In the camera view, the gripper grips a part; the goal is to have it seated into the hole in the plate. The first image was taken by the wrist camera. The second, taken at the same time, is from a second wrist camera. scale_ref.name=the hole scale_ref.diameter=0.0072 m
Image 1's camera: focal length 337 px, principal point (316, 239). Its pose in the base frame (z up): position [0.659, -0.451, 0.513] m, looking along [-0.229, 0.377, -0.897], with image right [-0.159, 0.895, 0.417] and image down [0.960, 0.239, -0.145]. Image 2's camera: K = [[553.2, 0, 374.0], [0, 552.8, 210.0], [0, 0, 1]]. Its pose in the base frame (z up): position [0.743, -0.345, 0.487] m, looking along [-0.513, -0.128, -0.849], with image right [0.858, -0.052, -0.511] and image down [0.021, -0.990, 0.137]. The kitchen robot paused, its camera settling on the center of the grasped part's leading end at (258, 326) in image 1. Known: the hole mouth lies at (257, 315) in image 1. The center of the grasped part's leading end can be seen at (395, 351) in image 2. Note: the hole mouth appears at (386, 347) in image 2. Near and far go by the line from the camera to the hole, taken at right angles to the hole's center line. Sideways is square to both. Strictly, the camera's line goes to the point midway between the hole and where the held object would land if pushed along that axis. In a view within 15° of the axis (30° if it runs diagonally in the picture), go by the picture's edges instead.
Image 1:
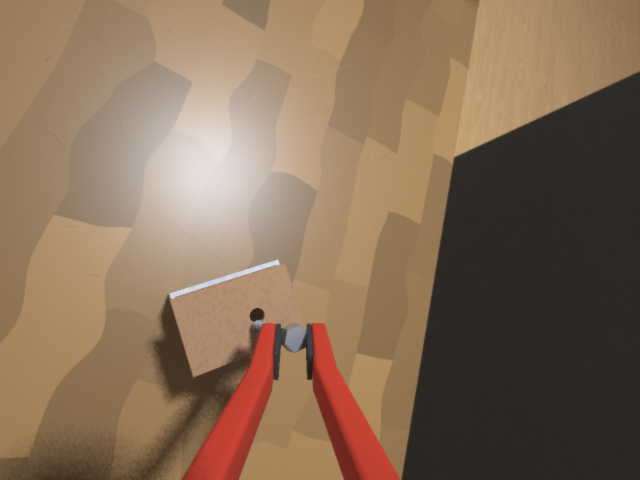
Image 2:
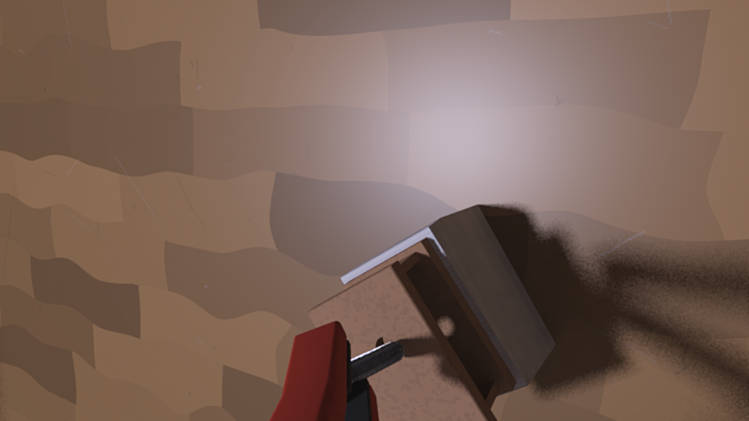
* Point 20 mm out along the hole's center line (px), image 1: (263, 320)
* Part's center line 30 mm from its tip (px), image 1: (287, 335)
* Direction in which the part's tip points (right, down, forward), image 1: [-0.53, 0.10, 0.84]
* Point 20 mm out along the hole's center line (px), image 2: (354, 382)
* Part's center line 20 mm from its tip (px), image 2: (359, 368)
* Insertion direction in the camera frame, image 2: [0.44, -0.25, 0.86]
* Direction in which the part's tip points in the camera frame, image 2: [0.50, -0.01, 0.87]
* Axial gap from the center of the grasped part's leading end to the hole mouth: 2.9 mm
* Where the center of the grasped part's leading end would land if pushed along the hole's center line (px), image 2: (399, 346)
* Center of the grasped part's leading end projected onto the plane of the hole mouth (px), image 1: (257, 325)

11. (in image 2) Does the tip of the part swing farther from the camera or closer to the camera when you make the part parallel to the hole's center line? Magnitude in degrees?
Closer, 9 degrees

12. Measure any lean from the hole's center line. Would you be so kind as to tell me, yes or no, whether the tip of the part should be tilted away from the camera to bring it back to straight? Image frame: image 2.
No

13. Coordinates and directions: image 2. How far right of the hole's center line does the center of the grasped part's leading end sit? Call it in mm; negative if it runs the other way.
2.6

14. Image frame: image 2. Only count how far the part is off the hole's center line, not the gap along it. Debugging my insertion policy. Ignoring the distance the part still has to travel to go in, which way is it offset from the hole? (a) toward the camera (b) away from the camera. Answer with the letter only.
a

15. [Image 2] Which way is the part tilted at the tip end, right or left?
Right

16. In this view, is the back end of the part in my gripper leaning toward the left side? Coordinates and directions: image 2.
Yes

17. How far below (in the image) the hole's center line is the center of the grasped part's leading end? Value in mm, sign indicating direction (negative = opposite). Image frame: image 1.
4.6
